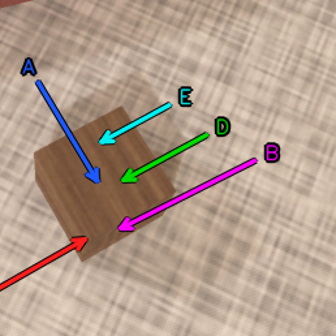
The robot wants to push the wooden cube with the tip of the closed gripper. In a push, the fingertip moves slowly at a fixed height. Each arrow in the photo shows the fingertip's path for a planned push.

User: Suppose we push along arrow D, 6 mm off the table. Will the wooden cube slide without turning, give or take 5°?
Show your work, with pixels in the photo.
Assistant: The push goes from (206, 135) to (123, 180).
In the photo, it goes mostly left.
The center of mass is at (101, 185). Projected to the push's height, it's at (99, 193).
The push's line passes through the center of mass.
Pushing left, through the center of mass, slides it with almost no turn.
Answer: Yes
